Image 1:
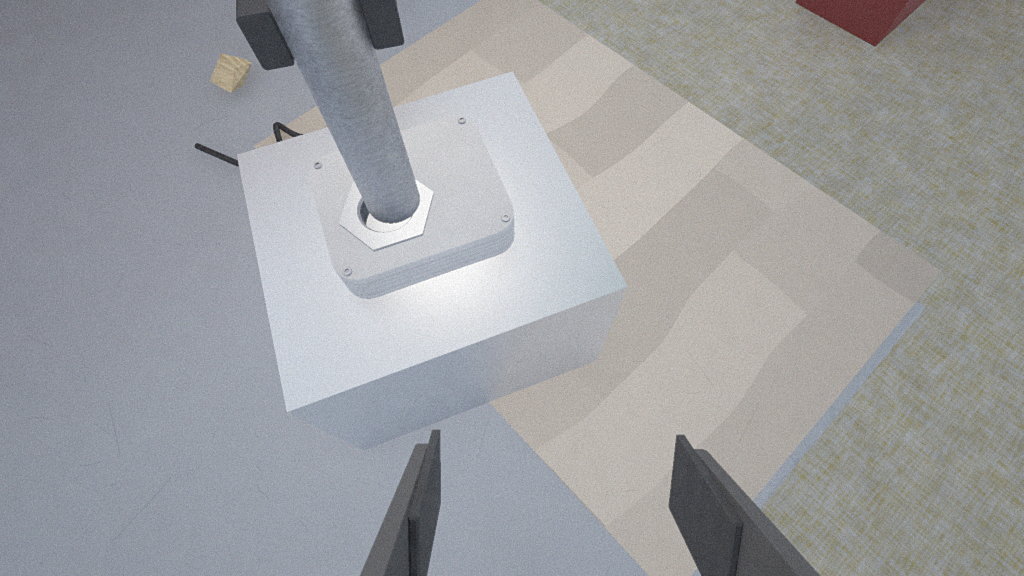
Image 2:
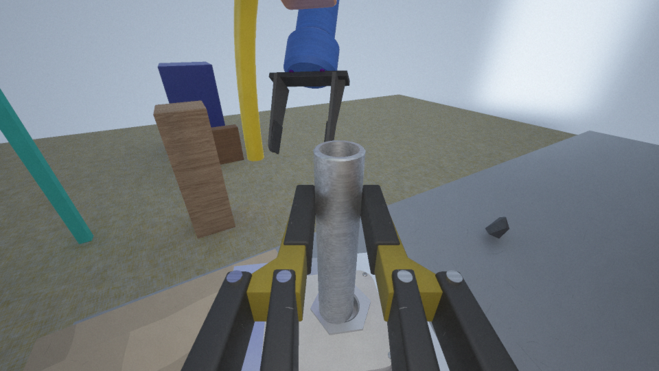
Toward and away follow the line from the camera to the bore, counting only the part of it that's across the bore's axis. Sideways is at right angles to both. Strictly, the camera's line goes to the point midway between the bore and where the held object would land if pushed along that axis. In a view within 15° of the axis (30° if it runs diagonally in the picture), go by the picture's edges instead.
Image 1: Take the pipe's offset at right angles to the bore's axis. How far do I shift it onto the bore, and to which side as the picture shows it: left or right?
4.1 mm to the left

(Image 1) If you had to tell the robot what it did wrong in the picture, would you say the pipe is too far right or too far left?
I'd say it's too far right.

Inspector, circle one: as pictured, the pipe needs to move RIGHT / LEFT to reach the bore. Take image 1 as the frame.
Left

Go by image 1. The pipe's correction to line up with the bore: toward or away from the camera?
Toward
